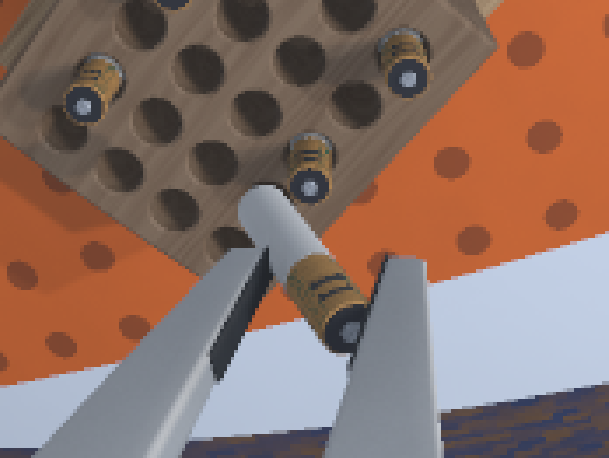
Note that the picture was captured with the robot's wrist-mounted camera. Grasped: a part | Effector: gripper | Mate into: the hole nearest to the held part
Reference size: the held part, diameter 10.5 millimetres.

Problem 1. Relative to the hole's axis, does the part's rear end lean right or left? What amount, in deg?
21° right
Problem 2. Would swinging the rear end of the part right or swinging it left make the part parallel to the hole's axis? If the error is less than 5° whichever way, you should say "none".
left
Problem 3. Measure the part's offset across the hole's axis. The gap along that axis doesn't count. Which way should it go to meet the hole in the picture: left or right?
Left
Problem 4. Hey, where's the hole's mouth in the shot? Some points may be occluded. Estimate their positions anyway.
(254, 115)
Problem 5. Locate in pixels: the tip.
(261, 207)
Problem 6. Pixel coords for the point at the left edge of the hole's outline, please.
(229, 111)
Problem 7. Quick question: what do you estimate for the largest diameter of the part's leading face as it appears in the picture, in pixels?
49
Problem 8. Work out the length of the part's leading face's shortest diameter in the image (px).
42
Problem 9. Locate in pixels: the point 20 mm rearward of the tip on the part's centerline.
(297, 257)
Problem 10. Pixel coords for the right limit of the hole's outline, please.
(279, 119)
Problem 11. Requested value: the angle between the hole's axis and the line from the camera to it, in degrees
25
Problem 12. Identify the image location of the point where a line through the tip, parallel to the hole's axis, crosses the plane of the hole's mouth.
(271, 117)
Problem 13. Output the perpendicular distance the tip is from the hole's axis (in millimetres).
4
